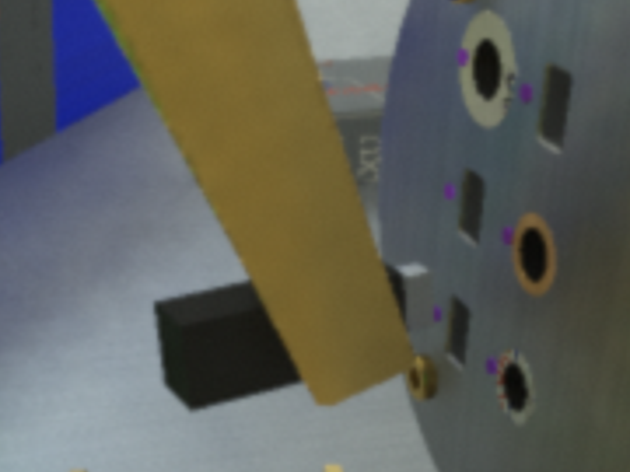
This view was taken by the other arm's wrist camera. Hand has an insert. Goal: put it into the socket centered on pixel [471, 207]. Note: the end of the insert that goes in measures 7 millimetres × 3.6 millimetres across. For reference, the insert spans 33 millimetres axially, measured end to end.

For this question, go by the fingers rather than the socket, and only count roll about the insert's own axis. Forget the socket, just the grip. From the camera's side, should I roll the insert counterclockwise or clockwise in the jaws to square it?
clockwise

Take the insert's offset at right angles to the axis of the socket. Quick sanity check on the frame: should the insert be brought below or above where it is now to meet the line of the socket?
Above

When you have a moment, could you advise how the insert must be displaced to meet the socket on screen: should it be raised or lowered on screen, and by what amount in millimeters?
Raised, 9.7 mm

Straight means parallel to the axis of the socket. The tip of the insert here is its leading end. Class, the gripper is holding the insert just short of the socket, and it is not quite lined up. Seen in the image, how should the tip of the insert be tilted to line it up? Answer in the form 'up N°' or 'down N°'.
down 6°

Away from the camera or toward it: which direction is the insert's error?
Away from the camera.

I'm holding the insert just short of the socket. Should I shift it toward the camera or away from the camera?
I should shift it toward the camera.
